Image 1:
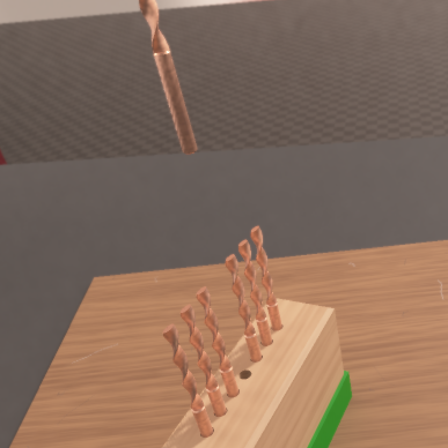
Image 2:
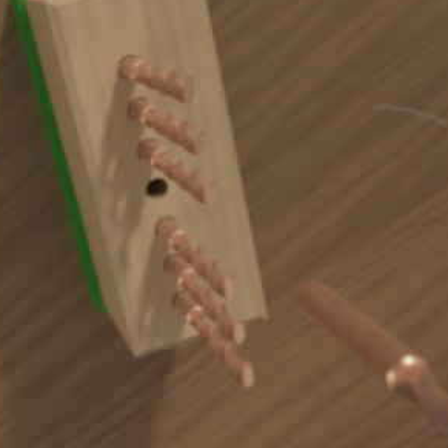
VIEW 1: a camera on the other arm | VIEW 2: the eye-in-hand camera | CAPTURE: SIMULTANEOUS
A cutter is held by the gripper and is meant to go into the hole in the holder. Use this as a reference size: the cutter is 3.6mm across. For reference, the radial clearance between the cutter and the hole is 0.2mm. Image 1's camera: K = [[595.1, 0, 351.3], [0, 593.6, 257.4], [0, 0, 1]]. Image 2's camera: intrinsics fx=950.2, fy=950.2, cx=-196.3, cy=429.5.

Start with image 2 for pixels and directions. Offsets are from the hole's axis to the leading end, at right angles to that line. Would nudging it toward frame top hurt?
Yes

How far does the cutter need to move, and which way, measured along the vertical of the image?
3 mm toward the bottom

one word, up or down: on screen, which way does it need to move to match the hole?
down
